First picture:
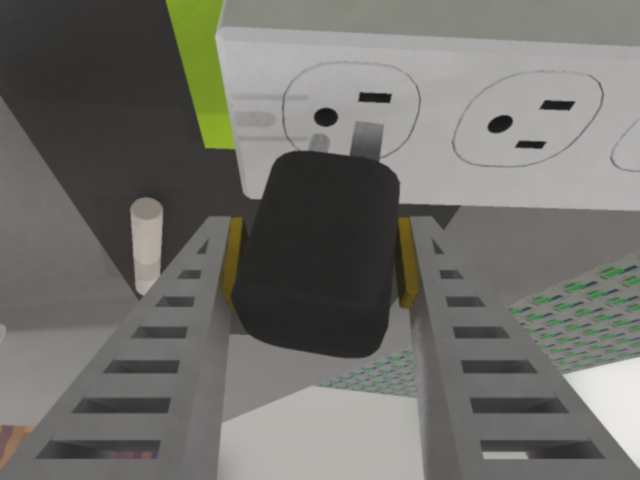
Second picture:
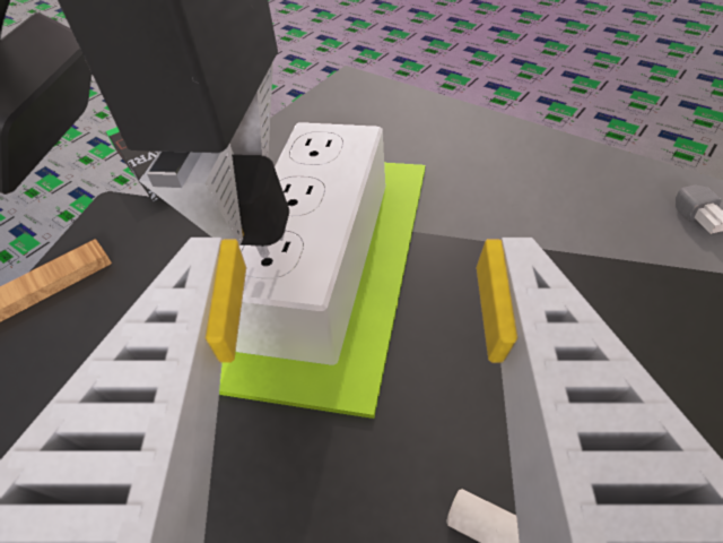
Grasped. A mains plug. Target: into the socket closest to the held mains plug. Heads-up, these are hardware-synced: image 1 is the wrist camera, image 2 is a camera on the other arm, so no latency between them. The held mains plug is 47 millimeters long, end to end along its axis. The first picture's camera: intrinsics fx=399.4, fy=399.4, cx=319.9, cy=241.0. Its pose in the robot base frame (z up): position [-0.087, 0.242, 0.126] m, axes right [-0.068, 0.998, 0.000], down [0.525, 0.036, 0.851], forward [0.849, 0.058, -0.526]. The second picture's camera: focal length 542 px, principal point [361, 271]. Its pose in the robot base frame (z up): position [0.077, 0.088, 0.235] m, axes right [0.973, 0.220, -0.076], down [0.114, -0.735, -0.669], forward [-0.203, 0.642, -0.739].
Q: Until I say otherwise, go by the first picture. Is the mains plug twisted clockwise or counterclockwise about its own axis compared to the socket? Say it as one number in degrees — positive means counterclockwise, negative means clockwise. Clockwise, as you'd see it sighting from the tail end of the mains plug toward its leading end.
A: 3
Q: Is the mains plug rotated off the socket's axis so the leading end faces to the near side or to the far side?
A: far side
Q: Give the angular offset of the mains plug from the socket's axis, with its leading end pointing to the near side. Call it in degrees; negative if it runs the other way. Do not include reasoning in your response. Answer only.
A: -2
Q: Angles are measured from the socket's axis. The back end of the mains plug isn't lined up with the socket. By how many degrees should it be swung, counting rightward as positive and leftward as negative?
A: +10°
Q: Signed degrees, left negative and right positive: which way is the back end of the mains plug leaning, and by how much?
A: -10°
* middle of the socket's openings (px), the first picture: [349, 118]
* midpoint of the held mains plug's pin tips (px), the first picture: [345, 142]
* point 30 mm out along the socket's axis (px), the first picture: [355, 219]
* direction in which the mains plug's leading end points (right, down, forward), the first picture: [0.17, -0.83, 0.53]
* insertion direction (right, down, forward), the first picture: [0.00, -0.85, 0.53]
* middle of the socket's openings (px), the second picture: [270, 253]
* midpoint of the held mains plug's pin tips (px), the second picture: [267, 244]
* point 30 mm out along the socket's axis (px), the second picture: [257, 206]
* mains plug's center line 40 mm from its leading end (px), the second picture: [242, 188]
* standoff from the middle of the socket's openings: 7.6 mm
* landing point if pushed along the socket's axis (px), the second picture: [271, 255]
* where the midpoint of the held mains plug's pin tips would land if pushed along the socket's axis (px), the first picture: [344, 120]
